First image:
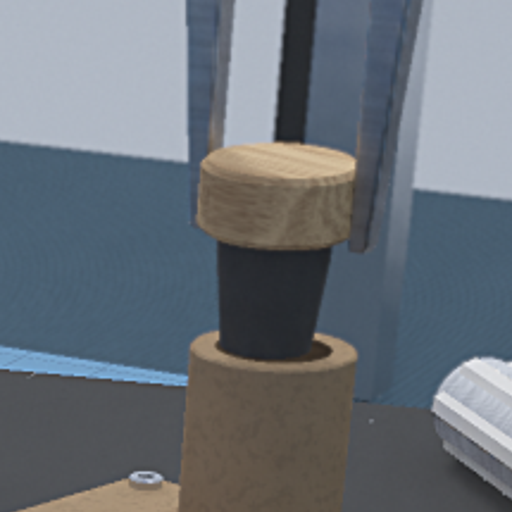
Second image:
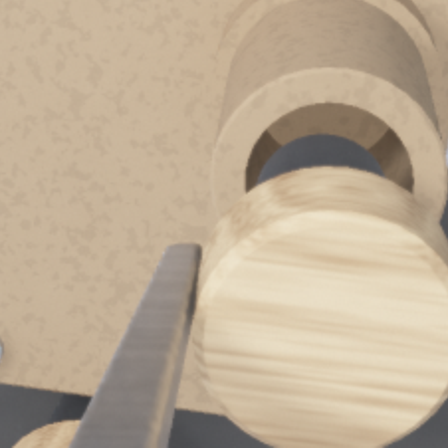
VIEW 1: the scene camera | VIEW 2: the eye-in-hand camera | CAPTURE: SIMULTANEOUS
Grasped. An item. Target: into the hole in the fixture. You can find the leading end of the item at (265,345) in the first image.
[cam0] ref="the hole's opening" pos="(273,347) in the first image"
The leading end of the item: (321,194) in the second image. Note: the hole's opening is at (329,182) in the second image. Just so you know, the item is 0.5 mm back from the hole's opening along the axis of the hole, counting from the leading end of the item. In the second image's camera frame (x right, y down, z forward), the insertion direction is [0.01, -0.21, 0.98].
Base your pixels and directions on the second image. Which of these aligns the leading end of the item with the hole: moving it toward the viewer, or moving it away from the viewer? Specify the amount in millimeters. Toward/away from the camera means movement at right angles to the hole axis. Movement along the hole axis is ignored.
1.2 mm toward

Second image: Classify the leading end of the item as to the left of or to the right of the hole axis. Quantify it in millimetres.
0.8 mm left

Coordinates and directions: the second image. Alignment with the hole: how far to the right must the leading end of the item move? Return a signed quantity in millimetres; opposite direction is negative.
0.8

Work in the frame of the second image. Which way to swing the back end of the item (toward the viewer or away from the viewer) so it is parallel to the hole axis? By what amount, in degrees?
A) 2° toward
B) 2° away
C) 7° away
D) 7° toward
A
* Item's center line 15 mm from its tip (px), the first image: (274,251)
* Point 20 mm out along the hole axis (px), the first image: (284,219)
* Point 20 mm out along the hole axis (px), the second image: (331,269)
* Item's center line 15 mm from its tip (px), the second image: (326,263)
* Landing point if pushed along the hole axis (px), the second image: (321,193)

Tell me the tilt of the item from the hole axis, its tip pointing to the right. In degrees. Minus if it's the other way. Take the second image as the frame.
-1
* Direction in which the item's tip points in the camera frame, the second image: [-0.02, -0.25, 0.97]
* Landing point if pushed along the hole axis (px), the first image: (265,348)
